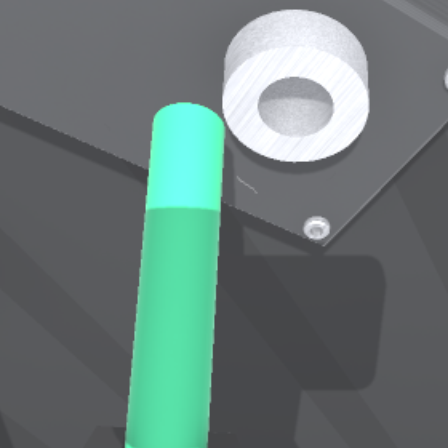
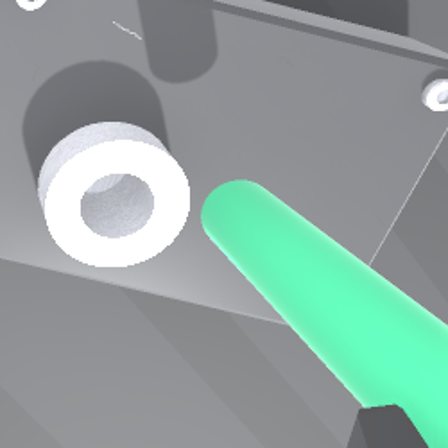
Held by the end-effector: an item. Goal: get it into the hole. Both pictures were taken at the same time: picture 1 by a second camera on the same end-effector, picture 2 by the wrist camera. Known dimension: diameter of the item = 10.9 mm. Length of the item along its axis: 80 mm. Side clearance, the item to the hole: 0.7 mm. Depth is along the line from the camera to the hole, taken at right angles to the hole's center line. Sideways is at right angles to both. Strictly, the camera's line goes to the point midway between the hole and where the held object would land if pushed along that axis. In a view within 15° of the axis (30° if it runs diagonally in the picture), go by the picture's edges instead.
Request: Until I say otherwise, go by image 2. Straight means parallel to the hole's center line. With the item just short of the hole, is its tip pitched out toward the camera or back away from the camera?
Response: Back away from the camera
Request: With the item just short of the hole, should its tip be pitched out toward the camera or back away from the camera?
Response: Out toward the camera
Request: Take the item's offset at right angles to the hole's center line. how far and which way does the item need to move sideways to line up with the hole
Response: 14.9 mm left
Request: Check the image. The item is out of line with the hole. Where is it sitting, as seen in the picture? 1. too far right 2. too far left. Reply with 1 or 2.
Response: 1
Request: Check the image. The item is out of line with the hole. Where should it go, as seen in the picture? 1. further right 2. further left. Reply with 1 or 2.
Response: 2
